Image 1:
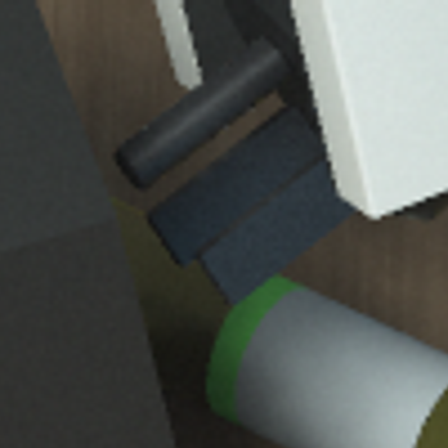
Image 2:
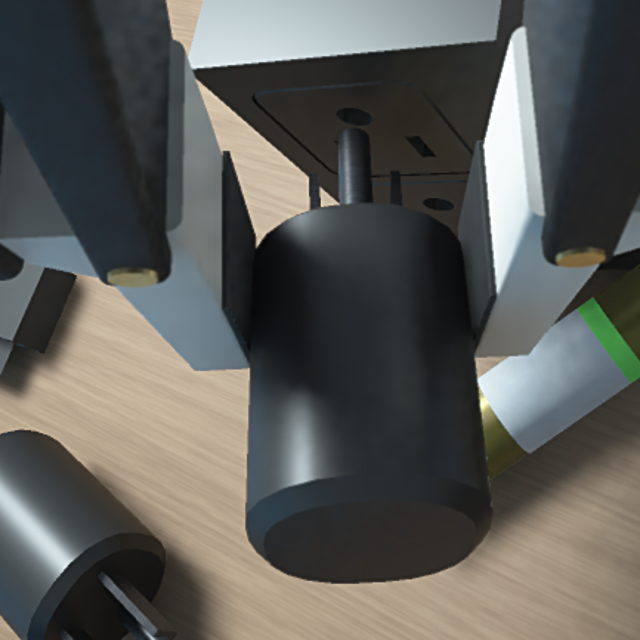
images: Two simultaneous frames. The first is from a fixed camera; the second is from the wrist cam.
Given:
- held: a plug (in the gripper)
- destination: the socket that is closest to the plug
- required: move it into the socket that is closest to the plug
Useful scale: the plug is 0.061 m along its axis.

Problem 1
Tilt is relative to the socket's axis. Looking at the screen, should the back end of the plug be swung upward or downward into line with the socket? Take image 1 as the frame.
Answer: downward
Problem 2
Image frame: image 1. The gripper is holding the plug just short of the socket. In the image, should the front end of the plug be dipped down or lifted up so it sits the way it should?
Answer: up
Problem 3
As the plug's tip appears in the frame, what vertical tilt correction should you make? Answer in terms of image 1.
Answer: Tip tilted up
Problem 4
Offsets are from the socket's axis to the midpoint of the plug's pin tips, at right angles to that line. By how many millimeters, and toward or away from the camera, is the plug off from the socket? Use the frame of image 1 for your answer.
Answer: 1.8 mm toward the camera.
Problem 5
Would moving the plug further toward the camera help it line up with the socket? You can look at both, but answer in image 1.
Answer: No
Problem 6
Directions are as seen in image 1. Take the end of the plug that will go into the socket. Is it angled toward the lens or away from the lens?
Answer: Toward the lens
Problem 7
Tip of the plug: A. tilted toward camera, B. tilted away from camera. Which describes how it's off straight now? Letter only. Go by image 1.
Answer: A
